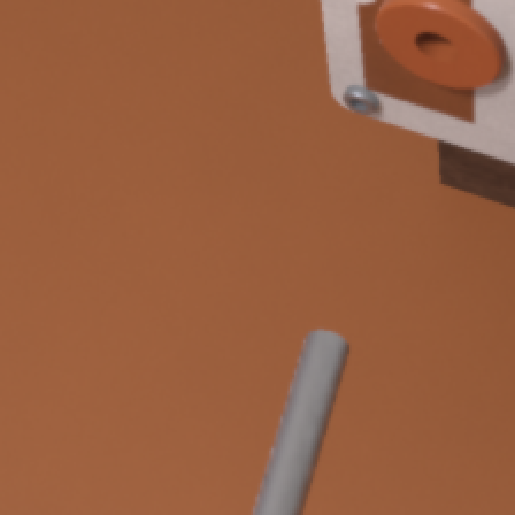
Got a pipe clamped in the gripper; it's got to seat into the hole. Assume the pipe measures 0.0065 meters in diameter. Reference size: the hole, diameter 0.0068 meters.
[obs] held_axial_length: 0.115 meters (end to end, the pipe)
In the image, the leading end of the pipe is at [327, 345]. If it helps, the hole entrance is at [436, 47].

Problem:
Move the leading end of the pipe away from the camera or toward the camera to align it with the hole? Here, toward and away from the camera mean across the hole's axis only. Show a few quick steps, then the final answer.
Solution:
Tip at [327, 345], hole at [436, 47]
Gap along the axis ≈ 45.5 mm
Pushed straight in, it lands at [449, 90]
Its miss has a component of 33.3 px away from the camera
Scale that way ≈ 3.58 px/mm
Offset = 33.3 / 3.58 = 9.3 mm
=> Toward
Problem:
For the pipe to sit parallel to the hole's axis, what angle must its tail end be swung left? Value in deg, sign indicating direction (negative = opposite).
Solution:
+7
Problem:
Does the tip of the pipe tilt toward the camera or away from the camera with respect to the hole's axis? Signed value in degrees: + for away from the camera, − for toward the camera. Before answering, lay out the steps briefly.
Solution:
If it were straight, the pipe would be seen about 65° from end-on
It's seen about 54° from end-on
Its tail end leans 65 - 54 = 11° toward the camera, so its tip points away from the camera
=> +11
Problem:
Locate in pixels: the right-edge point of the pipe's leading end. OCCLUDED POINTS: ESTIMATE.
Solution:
[348, 352]
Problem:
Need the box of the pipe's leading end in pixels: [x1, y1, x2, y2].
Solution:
[304, 330, 349, 359]
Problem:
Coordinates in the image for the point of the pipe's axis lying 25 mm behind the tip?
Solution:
[284, 490]
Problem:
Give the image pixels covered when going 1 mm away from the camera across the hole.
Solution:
3.7
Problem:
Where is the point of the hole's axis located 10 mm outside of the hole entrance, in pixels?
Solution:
[410, 102]
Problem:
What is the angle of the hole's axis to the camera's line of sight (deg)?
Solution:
59 degrees
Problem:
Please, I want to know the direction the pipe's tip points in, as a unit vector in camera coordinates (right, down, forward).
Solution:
[0.21, -0.77, 0.60]
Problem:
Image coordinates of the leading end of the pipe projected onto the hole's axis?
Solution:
[311, 305]
